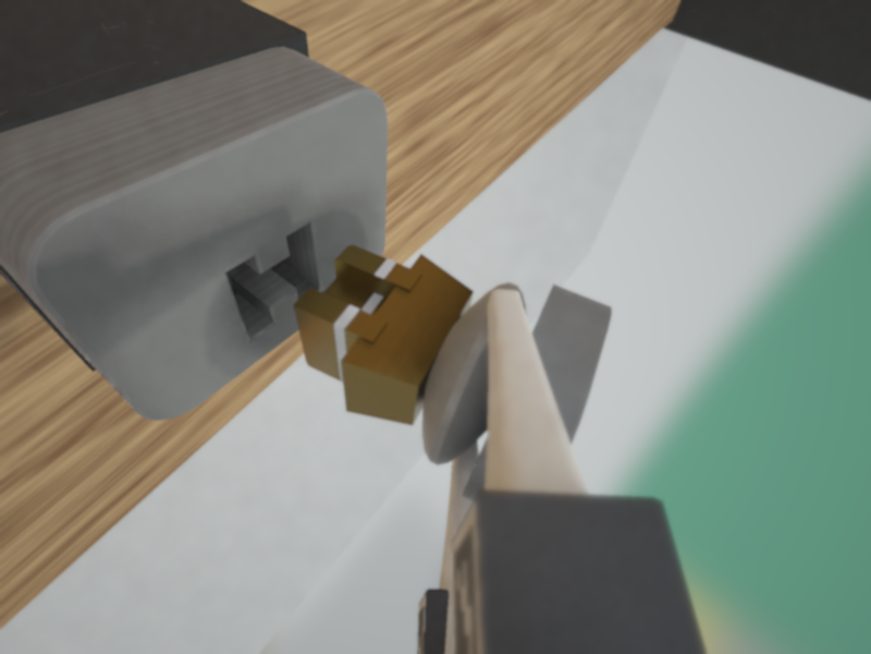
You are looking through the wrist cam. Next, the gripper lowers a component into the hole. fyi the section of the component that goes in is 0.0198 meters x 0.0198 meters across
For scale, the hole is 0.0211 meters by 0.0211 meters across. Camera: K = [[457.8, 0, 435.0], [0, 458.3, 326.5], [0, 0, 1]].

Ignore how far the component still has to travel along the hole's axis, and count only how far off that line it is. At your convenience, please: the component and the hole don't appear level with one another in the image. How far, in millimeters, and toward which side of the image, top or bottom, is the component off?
Toward the top, 2.1 mm
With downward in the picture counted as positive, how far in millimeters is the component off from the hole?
-2.1 mm
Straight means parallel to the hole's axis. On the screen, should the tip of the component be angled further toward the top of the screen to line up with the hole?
Yes
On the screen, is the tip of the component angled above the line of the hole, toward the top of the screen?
No
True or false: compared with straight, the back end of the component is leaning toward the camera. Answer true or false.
false
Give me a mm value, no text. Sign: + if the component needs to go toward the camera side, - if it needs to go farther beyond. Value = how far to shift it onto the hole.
1.2
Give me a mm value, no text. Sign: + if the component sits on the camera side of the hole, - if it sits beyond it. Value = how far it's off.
-1.2
